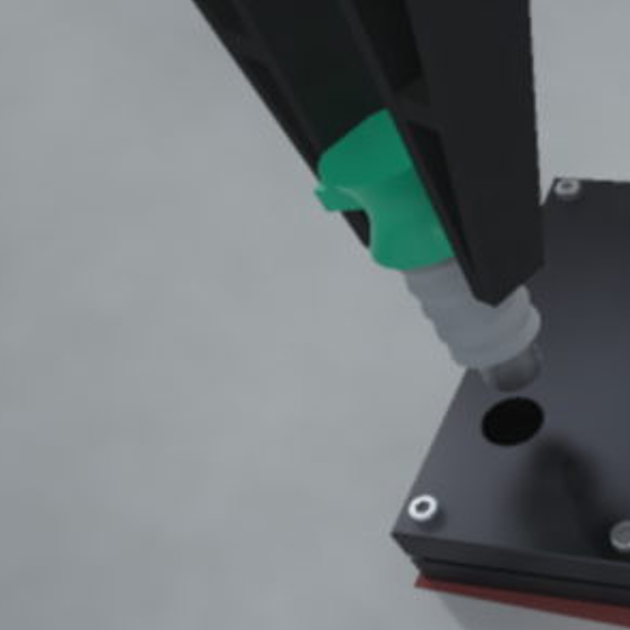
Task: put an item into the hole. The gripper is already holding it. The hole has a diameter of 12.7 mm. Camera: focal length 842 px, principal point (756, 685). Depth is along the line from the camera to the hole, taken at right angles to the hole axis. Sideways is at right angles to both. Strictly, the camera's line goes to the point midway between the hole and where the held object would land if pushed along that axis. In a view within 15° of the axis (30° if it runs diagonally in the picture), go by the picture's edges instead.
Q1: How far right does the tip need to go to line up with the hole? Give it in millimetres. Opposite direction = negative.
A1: -4

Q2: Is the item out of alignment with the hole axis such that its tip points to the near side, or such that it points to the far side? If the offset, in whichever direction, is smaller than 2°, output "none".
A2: near side

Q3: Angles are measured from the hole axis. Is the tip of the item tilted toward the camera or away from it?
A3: toward

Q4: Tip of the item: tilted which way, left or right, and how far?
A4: 5° to the right

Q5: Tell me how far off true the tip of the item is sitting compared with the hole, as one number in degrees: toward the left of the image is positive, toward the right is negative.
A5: -5°
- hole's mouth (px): (512, 421)
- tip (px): (516, 374)
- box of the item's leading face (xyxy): [492, 356, 540, 392]
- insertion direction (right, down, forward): [0.08, 0.43, 0.90]
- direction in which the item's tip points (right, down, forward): [0.21, 0.49, 0.84]
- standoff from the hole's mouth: 11 mm
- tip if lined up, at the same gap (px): (492, 379)
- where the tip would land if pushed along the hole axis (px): (535, 416)
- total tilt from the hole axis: 9°
